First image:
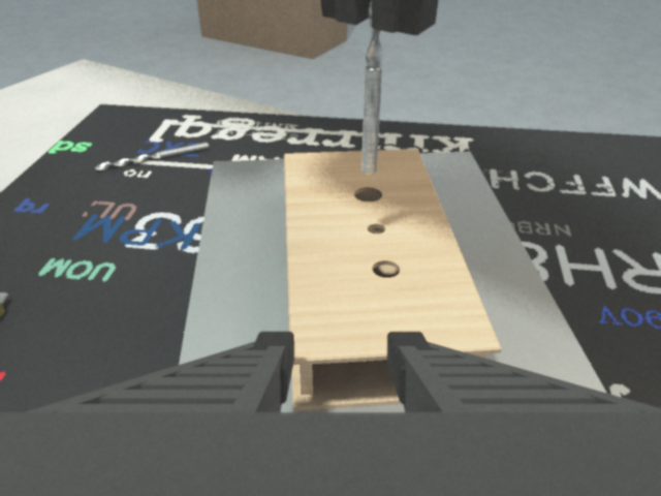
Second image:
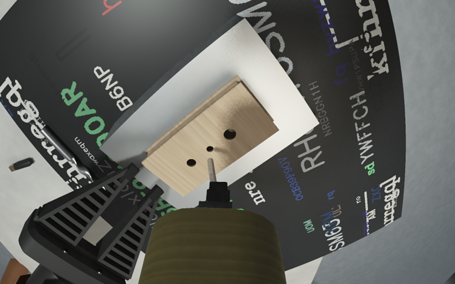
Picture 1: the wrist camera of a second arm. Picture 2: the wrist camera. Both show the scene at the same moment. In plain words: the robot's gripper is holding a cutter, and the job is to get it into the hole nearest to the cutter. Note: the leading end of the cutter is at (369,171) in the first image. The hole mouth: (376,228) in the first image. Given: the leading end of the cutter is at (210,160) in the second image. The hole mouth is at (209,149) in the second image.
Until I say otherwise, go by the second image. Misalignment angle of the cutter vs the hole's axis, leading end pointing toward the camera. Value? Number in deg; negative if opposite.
-1
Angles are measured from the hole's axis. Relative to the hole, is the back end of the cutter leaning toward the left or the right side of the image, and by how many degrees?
Toward the right side, 3 degrees
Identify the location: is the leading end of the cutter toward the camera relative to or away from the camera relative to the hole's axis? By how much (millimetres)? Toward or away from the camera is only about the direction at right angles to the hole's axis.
toward, 3.1 mm
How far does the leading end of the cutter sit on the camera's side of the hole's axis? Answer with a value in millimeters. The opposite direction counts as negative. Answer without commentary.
3.1
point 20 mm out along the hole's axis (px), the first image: (379,169)
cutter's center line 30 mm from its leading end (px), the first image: (373,64)
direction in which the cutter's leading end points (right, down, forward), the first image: [-0.01, 0.83, 0.55]
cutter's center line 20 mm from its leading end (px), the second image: (212,178)
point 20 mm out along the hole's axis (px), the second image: (210,165)
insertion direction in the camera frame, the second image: [-0.09, -0.52, 0.85]
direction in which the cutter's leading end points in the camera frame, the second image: [-0.14, -0.50, 0.85]
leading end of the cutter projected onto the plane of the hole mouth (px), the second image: (209,145)
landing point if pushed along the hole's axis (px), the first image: (366,225)
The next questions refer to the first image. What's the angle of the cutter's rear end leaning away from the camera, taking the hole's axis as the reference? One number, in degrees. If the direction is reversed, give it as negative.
3
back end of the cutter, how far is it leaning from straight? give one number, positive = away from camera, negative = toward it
+3°
